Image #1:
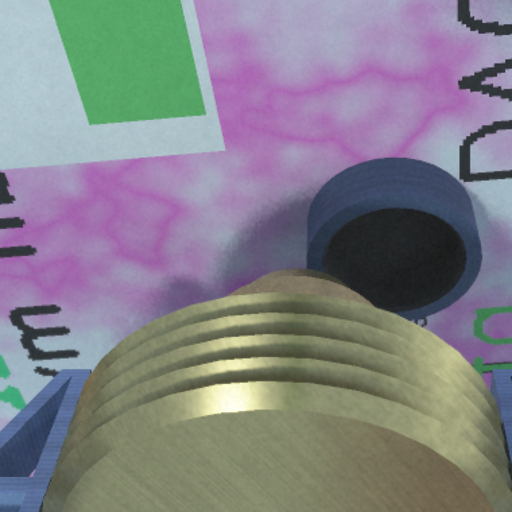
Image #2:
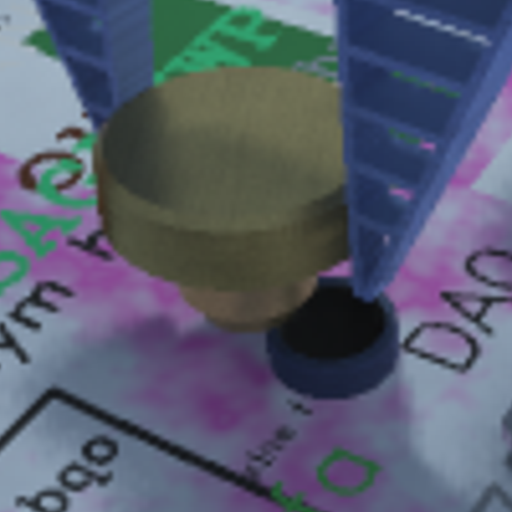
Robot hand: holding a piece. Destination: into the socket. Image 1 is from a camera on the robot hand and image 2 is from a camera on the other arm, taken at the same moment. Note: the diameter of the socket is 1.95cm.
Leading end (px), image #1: [299, 317]
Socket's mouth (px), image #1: [394, 262]
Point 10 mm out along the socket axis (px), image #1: [399, 315]
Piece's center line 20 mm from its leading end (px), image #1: [291, 429]
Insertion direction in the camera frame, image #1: [-0.03, -0.60, 0.80]
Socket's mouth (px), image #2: [331, 321]
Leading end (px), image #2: [249, 302]
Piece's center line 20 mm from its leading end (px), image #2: [243, 216]
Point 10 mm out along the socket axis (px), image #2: [328, 282]
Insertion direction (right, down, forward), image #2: [0.05, 0.82, 0.57]
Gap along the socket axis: 3.4 mm
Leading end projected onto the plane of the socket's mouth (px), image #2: [250, 314]
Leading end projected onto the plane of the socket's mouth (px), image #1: [299, 299]

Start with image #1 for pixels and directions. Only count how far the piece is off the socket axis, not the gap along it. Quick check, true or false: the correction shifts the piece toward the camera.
True

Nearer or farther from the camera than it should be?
farther

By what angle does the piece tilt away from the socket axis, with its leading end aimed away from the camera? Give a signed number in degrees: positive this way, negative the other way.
4

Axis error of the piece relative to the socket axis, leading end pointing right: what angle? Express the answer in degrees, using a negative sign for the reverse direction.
2

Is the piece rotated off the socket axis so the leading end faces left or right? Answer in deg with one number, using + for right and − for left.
2

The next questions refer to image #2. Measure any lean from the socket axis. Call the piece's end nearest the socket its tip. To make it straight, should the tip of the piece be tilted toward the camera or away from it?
The tip should be tilted 4° away from the camera.
